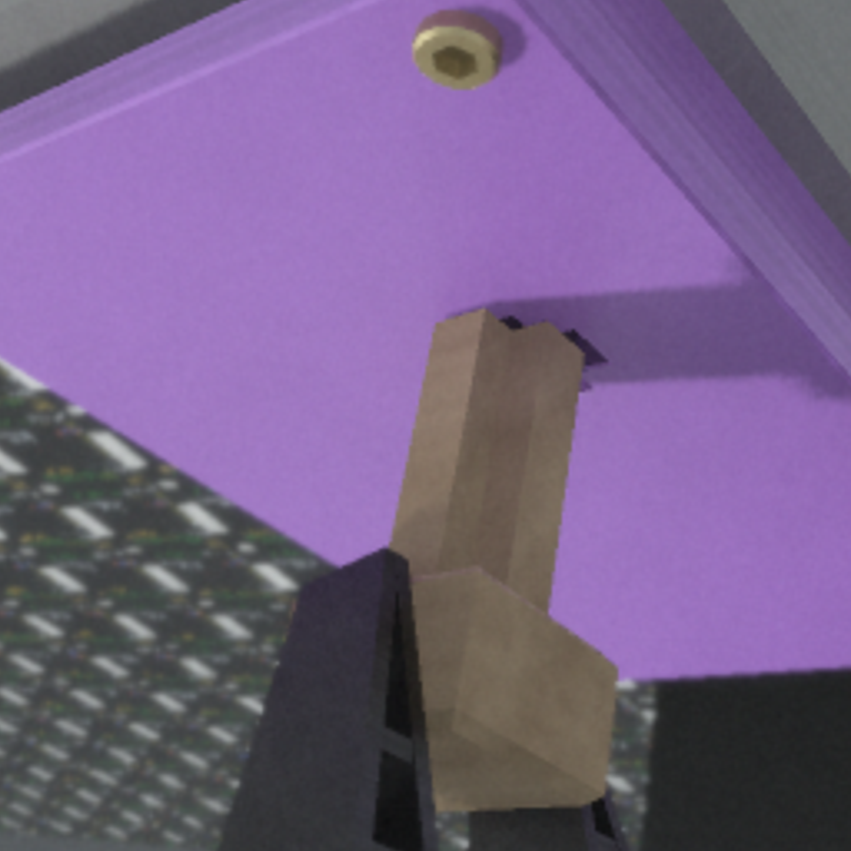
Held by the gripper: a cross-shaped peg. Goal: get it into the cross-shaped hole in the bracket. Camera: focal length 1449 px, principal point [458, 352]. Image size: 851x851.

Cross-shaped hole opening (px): [528, 361]
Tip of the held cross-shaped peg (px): [505, 350]
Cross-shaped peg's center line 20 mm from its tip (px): [467, 571]
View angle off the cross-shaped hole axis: 60°
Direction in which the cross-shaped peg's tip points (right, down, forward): [0.16, -0.83, 0.53]
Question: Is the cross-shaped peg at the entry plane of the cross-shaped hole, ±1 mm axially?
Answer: Yes
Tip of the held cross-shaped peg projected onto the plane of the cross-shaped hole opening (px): [506, 346]
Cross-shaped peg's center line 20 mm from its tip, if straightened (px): [466, 574]
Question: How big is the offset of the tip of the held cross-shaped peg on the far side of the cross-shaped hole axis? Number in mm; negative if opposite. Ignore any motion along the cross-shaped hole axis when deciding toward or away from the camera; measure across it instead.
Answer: -2
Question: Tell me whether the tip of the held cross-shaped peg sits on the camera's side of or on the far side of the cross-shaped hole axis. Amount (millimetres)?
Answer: 2 mm to the camera's side
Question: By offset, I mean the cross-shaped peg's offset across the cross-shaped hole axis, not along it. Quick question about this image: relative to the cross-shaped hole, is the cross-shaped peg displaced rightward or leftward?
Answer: It's displaced leftward.
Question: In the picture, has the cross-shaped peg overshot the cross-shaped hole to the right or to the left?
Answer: It has overshot to the left.
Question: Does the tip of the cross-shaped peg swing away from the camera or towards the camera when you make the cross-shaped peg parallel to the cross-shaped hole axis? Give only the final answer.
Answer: Towards
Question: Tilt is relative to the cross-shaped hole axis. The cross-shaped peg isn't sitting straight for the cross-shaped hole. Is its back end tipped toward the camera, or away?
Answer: Toward
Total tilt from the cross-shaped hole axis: 2°
